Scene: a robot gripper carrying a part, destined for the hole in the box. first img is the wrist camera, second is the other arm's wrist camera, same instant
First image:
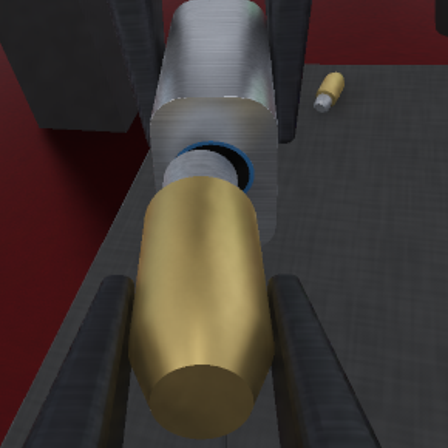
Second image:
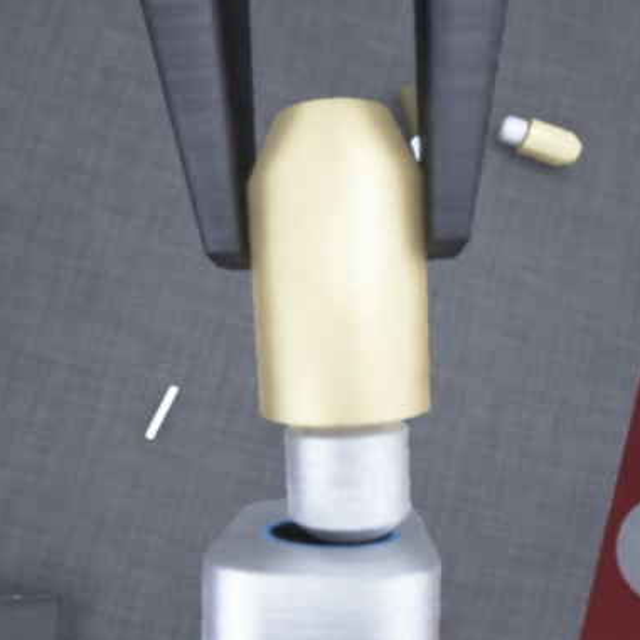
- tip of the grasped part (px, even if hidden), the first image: [200, 175]
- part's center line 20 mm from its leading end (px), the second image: [342, 357]

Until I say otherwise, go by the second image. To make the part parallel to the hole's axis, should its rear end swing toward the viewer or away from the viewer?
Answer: away

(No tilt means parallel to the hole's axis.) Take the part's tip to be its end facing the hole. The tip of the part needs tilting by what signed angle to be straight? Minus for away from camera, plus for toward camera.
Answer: +7°
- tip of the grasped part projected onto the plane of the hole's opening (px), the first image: [200, 172]
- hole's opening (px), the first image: [212, 174]
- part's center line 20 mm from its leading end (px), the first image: [200, 248]

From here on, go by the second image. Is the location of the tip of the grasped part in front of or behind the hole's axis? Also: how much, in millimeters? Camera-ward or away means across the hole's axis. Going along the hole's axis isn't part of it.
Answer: 0.5 mm in front
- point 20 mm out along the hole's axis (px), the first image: [208, 258]
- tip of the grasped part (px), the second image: [349, 526]
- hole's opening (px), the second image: [330, 531]

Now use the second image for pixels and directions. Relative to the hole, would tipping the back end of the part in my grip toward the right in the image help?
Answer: Yes
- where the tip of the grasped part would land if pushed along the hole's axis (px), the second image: [349, 533]

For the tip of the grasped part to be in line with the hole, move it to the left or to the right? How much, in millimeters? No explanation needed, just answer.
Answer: 2.3 mm left

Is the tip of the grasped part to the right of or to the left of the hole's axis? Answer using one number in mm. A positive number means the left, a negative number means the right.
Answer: -2.3
